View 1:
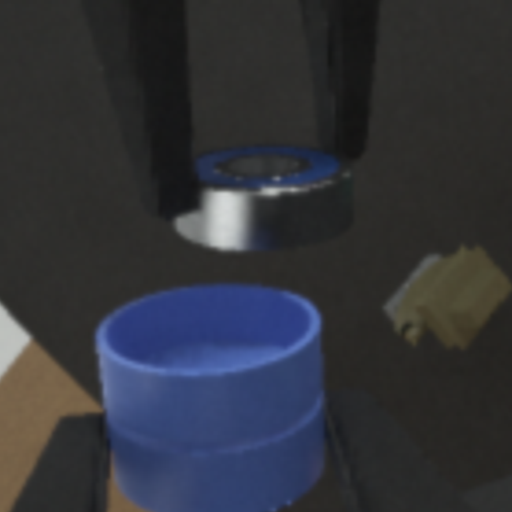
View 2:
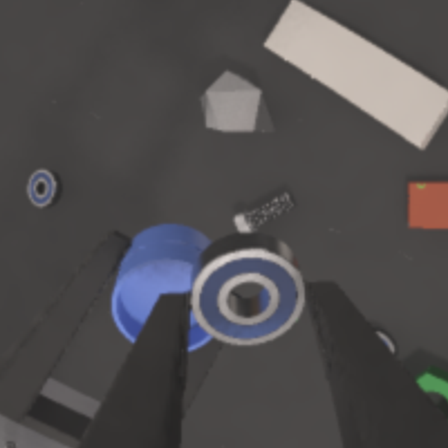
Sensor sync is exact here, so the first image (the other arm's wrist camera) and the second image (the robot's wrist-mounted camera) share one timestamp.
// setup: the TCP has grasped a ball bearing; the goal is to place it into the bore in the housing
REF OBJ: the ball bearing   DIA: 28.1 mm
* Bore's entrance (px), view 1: (207, 325)
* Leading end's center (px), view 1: (264, 220)
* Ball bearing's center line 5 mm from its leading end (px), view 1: (263, 189)
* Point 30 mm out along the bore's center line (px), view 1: (189, 112)
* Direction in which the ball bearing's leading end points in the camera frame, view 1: [0.06, 0.95, 0.30]
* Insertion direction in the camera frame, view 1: [0.10, 0.95, 0.28]
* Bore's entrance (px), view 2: (167, 308)
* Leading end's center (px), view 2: (245, 280)
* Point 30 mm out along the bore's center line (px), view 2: (161, 376)
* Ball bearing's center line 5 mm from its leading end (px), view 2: (247, 291)
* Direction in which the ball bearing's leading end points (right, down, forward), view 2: [-0.01, -0.35, 0.94]
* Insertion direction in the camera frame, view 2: [0.01, -0.32, 0.95]
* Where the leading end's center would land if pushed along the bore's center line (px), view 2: (243, 266)
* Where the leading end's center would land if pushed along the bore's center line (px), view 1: (267, 264)
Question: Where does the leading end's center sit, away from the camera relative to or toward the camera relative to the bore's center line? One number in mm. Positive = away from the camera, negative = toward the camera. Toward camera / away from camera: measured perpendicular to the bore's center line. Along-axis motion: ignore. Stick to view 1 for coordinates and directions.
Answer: 22.5
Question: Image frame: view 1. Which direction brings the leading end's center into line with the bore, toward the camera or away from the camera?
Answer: Toward
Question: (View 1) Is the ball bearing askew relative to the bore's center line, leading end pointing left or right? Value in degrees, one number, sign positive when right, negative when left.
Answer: -2
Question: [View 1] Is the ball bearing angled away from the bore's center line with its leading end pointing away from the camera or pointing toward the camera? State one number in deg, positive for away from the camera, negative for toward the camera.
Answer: 1
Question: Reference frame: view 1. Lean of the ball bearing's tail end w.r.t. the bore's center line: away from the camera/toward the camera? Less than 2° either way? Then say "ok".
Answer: ok
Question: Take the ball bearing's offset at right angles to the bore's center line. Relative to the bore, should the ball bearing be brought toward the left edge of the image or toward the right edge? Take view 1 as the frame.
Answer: It should be brought toward the left edge.
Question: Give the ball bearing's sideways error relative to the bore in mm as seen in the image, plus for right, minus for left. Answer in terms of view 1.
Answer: +9.5 mm
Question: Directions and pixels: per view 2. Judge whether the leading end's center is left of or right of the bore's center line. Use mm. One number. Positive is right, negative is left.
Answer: 20.6
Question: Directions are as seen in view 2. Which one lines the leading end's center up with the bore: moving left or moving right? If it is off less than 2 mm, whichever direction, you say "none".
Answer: Left
